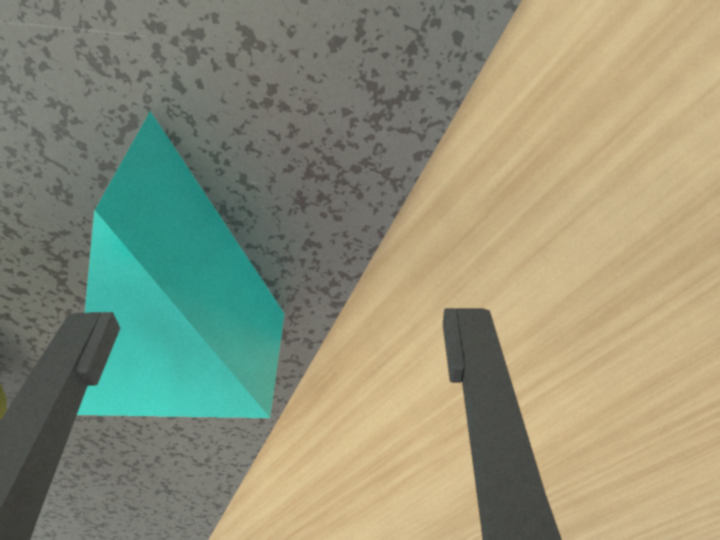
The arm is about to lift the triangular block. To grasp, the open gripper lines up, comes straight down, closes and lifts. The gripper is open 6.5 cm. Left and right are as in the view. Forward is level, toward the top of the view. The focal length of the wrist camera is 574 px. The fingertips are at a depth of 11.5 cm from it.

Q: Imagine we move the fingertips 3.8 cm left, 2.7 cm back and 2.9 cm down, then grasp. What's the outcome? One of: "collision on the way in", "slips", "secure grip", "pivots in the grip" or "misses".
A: secure grip

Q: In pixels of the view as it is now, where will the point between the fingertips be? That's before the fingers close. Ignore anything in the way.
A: [158, 303]

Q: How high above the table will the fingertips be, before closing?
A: 2.0 cm
